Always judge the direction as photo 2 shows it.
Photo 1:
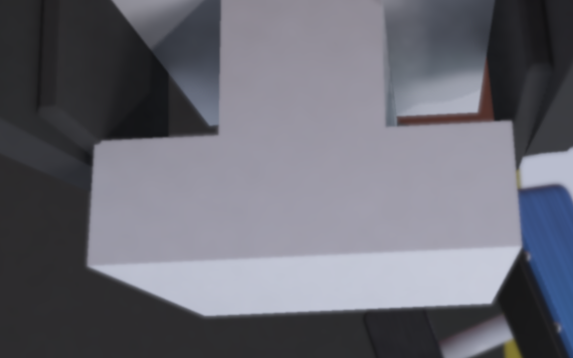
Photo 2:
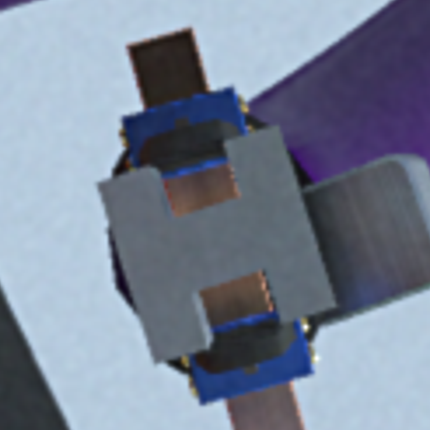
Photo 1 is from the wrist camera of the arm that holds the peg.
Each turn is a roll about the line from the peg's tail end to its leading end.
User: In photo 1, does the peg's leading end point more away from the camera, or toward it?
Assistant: away
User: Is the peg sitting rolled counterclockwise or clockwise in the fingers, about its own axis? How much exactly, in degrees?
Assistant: 2° counterclockwise
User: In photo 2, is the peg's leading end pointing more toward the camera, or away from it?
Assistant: toward
